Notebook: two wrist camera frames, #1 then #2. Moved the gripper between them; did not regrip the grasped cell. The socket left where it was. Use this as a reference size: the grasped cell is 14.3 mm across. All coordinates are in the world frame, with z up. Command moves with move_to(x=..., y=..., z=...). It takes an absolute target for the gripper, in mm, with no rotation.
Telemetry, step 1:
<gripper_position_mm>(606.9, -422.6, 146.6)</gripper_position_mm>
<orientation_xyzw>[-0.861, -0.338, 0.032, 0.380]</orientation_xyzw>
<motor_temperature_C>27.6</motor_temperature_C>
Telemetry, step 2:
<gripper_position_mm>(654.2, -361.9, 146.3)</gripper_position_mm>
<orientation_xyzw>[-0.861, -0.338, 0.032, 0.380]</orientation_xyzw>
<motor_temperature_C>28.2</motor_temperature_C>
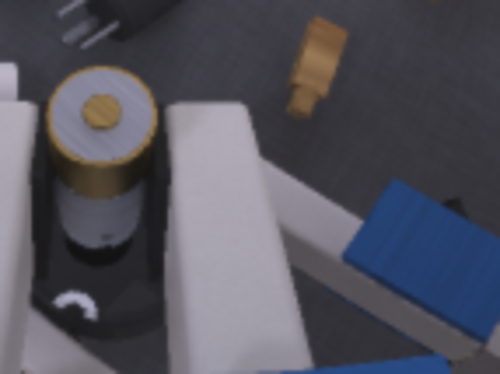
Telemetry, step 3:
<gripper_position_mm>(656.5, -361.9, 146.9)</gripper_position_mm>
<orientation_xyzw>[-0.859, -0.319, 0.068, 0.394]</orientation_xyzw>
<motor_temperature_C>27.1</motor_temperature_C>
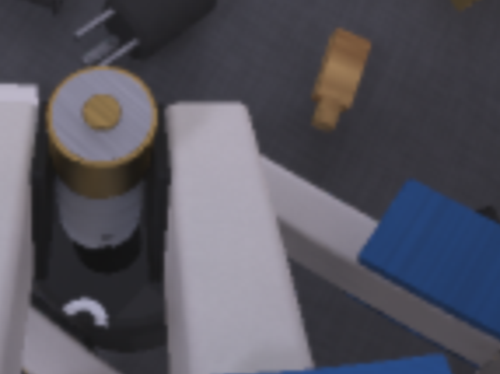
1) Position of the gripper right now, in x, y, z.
(656.5, -361.9, 146.9)
